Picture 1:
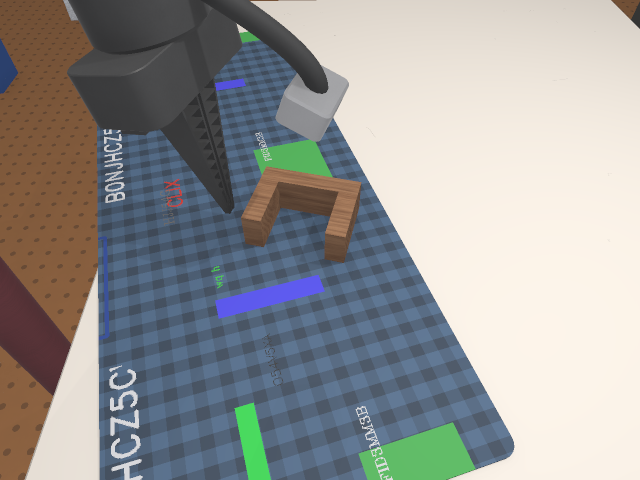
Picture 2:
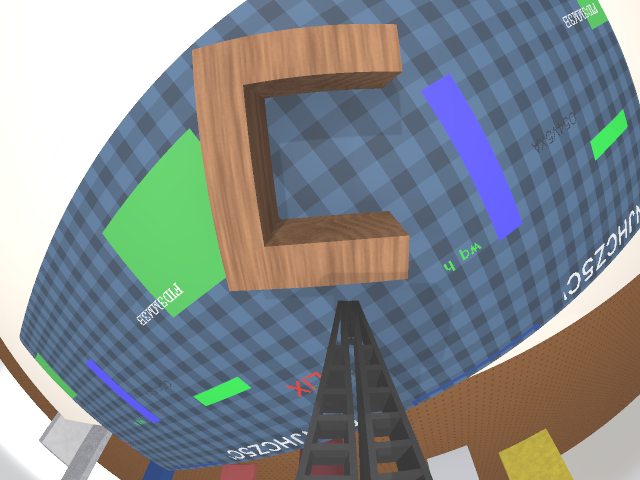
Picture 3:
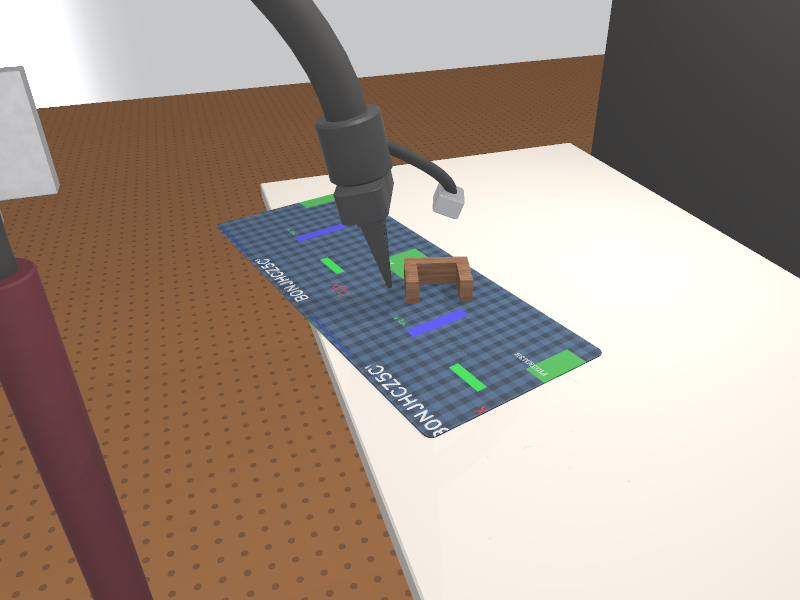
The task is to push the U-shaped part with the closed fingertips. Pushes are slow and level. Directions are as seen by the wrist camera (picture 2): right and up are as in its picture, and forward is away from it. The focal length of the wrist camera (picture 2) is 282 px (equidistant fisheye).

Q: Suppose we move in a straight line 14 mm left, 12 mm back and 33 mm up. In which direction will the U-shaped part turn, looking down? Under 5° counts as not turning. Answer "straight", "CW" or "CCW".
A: straight

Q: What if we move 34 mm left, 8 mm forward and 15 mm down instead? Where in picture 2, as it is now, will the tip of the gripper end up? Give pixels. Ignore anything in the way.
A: (271, 331)
